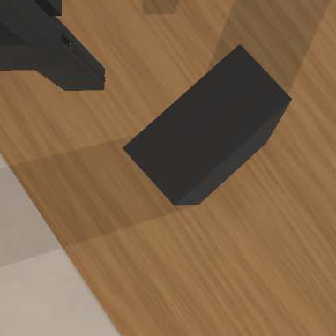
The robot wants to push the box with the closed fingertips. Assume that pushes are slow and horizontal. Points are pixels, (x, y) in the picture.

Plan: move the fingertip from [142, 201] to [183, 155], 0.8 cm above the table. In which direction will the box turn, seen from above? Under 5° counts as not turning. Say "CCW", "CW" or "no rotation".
CW
